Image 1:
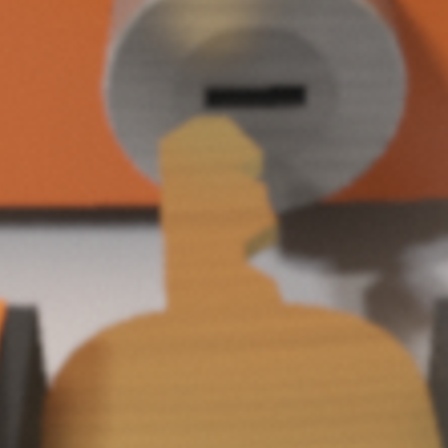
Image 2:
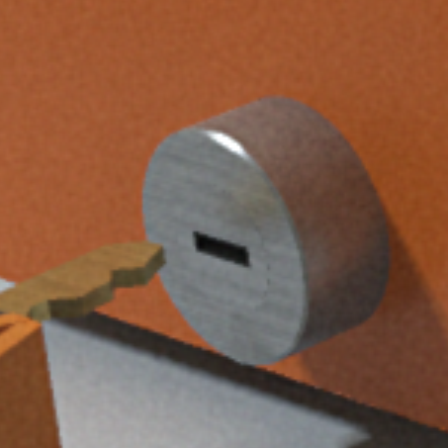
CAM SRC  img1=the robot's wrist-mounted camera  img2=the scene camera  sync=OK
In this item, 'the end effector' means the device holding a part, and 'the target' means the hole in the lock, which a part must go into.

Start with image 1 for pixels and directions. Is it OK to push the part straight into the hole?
Not yet. Swing the part's tail end 2.9° left, pivoting on its tip. Move the part 4 mm right and 1 mm away from the camera. Then guide it straight in.
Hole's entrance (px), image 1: [254, 97]
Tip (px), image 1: [211, 127]
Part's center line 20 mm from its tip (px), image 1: [224, 284]
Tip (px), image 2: [156, 252]
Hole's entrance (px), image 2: [221, 249]
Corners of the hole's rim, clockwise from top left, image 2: [193, 230], [248, 247], [251, 268], [196, 250]
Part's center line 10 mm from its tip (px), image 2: [85, 284]
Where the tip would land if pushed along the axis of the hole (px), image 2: [197, 235]
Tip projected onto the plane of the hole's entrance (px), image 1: [211, 90]

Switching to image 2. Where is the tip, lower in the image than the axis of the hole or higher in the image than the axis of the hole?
Higher

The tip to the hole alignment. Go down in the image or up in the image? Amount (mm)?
2 mm down
